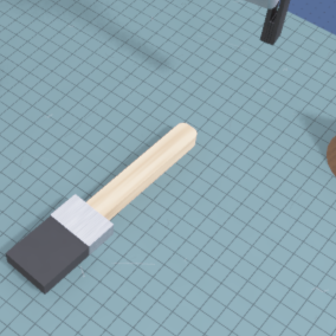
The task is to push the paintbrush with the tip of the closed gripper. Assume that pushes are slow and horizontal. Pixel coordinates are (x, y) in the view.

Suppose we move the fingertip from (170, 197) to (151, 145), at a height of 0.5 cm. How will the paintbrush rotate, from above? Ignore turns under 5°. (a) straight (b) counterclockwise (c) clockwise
b

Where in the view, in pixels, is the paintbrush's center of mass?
(98, 210)

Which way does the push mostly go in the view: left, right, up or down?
up
